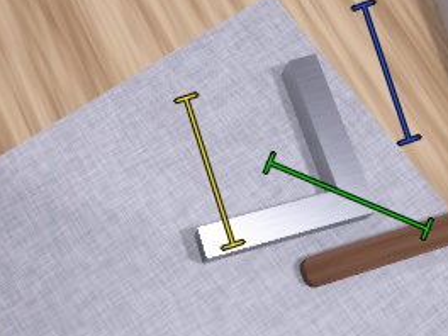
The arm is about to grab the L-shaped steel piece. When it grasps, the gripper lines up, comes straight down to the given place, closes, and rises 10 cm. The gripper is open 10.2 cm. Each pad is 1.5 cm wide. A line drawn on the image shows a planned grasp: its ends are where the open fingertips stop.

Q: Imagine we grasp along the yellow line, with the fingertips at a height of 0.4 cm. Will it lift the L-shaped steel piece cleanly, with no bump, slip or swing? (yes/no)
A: no
